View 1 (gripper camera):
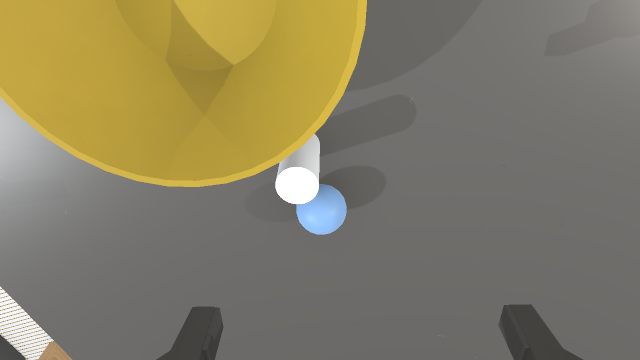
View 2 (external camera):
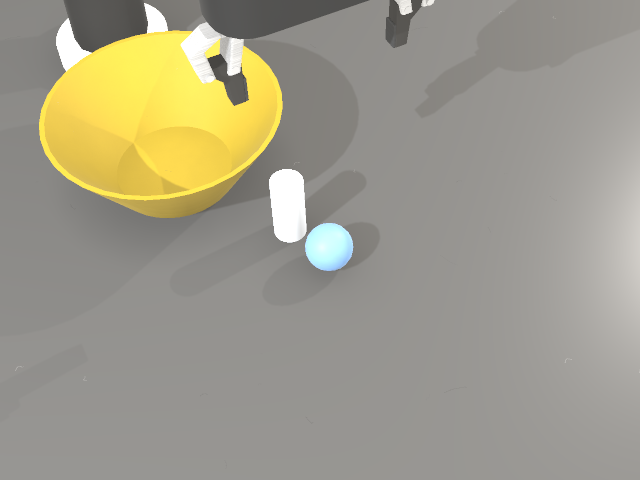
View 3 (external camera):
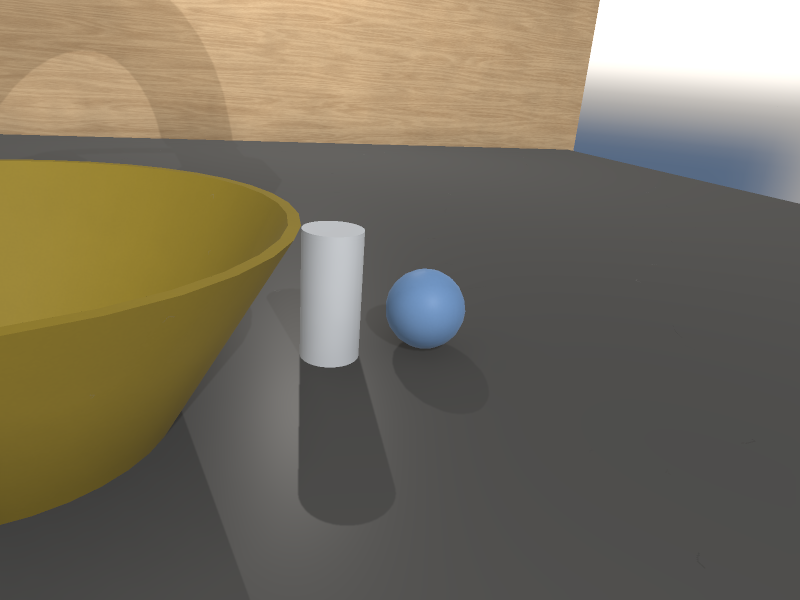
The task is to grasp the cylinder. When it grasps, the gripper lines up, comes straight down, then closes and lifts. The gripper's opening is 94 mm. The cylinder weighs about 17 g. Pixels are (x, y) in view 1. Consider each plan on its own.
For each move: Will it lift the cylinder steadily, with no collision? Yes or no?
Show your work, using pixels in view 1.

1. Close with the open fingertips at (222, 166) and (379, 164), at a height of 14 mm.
Way in: clear.
The fingers overlap it by 35 mm from their tips.
Width at the pads: 21 mm
Once gripped, the pads press on it about 10° from head-on.
Weight: about 17 g
Center of mass: (299, 163), 7 mm horizontally from the middle of where it's gripped
The pads can hold that.
Answer: Yes

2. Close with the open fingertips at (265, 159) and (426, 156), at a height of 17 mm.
Way in: clear.
The fingers overlap it by 33 mm from their tips.
Width at the pads: 21 mm
Once gripped, the pads press on it head-on.
Weight: about 17 g
Center of mass: (299, 163), 1 mm horizontally from the middle of where it's gripped
The pads can hold that.
Answer: Yes
